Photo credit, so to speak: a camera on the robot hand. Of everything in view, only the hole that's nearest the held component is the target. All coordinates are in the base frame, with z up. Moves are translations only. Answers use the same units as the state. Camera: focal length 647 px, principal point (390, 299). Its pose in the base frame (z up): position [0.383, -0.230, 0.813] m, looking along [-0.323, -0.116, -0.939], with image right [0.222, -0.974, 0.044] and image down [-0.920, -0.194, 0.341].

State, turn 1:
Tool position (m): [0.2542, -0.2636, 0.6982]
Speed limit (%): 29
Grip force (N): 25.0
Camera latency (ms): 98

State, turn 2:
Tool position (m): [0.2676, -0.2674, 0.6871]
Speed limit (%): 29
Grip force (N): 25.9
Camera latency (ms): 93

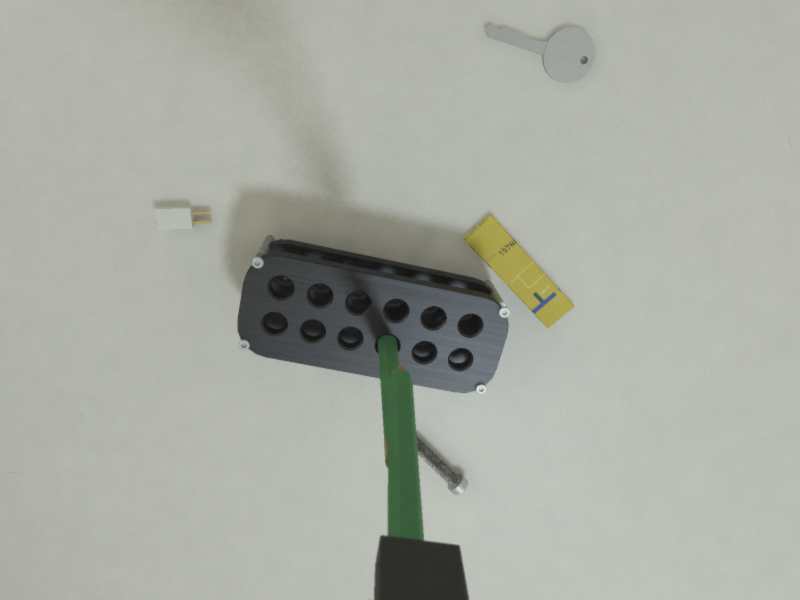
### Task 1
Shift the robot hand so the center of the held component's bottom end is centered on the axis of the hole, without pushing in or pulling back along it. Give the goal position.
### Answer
[0.2740, -0.2669, 0.6871]
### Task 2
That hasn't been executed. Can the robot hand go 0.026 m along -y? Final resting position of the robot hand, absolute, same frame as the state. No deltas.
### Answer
[0.2676, -0.2934, 0.6871]
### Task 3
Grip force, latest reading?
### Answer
25.9 N
